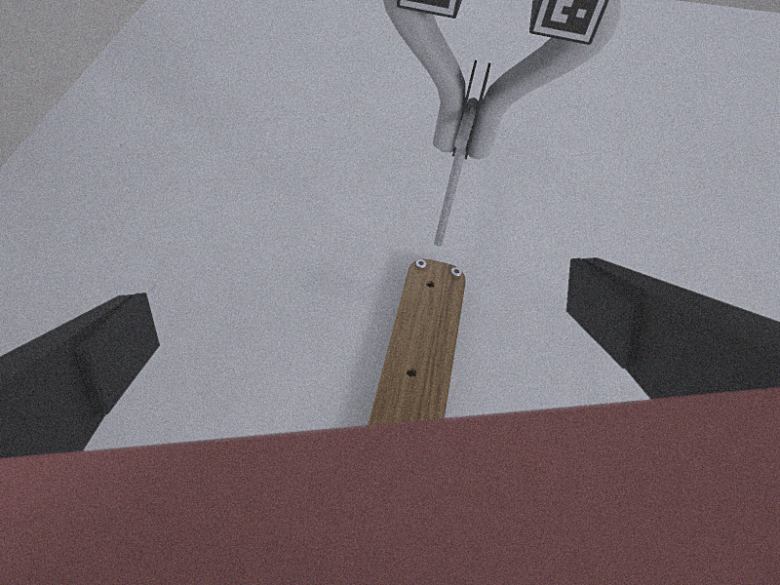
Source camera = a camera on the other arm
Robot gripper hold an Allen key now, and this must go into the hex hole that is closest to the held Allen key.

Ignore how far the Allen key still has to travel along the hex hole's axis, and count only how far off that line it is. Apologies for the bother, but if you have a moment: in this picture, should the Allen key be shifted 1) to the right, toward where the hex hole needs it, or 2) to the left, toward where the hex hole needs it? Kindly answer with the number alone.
1
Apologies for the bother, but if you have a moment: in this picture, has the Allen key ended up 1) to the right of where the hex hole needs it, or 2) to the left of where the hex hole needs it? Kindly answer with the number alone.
2
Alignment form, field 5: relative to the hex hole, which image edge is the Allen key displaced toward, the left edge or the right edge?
Left edge
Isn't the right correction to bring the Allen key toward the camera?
No
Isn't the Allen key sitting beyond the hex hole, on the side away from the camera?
No
